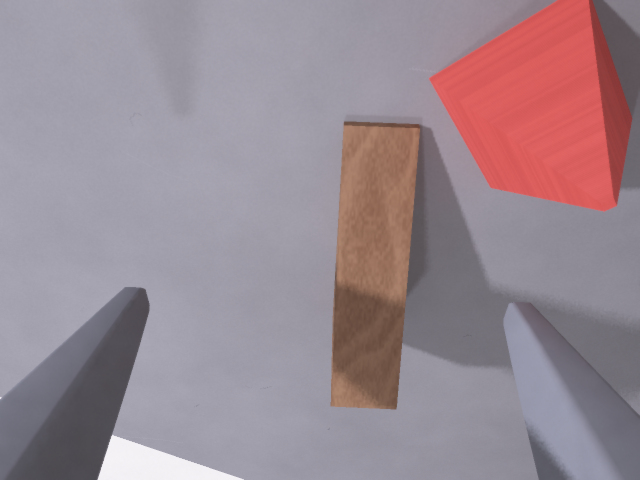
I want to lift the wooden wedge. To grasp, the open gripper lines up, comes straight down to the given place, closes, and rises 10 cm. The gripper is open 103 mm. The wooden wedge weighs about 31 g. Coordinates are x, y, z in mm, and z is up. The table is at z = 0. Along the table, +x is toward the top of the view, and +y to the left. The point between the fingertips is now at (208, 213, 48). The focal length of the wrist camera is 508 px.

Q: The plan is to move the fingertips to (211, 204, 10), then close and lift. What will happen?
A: It's held firmly, and lifts cleanly.

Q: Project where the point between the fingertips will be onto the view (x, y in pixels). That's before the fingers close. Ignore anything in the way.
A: (356, 219)
